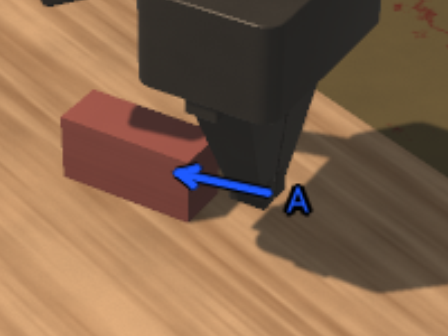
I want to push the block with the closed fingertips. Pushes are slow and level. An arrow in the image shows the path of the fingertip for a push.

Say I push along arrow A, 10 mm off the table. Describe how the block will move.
It slides along with almost no turn.
